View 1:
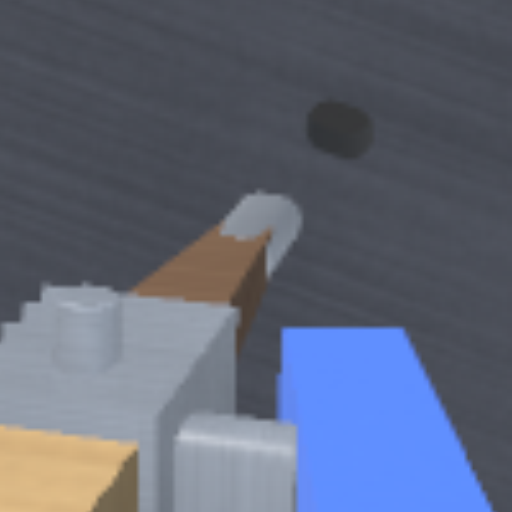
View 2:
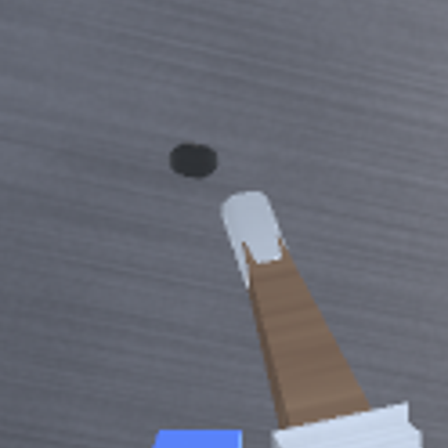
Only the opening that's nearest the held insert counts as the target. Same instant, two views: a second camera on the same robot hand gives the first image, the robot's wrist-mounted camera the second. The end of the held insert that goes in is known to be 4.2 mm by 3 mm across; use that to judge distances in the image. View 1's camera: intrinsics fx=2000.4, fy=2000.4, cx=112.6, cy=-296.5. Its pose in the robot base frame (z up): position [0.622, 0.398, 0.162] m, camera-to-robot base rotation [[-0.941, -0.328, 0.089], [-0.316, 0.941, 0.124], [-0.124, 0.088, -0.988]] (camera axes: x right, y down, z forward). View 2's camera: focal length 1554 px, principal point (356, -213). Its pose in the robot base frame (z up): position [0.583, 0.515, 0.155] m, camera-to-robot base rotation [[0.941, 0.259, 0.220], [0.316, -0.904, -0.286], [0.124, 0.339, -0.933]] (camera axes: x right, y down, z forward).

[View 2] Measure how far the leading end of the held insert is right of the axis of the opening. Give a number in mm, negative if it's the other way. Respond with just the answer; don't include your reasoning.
4.3

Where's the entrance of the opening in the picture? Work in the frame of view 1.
(339, 129)

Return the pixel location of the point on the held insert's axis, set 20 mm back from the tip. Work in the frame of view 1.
(188, 323)

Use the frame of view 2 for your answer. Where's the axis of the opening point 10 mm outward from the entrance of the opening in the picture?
(196, 225)

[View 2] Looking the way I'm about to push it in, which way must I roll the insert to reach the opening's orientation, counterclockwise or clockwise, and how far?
Clockwise, 18°.

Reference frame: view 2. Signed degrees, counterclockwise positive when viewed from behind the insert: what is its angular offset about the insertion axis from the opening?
+18

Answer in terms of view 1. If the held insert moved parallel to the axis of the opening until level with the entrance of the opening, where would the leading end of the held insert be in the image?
(277, 161)

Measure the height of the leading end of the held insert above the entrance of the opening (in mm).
11.1

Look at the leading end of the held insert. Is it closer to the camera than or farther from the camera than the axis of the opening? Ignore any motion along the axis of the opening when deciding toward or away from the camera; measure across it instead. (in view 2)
closer

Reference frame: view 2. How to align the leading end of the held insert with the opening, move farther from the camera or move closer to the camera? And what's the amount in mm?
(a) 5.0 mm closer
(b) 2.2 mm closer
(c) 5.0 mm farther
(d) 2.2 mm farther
d

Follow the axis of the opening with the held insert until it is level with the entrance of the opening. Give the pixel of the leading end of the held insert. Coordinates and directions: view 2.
(237, 136)

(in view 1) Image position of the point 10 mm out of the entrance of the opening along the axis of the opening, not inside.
(337, 177)

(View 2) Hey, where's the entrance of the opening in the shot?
(193, 160)

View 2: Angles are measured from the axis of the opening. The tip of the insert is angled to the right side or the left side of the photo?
It is angled to the left side.

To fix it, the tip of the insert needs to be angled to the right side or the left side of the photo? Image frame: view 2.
It needs to be angled to the right side.

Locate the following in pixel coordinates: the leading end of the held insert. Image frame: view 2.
(244, 206)

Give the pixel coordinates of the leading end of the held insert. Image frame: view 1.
(269, 217)

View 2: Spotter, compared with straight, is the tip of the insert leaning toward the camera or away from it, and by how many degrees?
Toward the camera, 3°

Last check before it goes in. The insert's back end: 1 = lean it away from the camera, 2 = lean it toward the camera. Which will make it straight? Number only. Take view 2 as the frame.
2
